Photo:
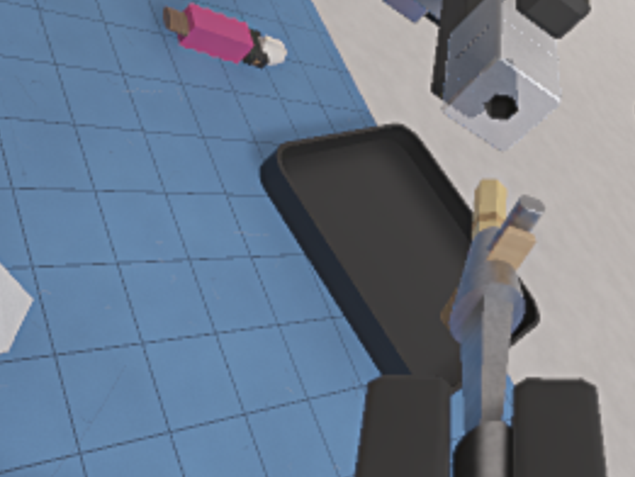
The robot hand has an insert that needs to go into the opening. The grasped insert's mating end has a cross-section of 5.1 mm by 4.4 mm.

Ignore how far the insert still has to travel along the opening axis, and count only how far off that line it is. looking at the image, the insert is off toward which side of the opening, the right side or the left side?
the left side
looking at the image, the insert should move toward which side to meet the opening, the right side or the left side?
the right side
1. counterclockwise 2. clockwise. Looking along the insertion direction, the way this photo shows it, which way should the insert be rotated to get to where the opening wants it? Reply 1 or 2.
2
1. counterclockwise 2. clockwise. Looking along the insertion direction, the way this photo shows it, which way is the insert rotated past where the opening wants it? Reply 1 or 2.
1
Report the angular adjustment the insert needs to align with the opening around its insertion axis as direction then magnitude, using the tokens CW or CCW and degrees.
CW 16
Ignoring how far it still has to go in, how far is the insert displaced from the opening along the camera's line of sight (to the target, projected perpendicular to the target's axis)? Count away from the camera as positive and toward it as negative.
+1.5 mm
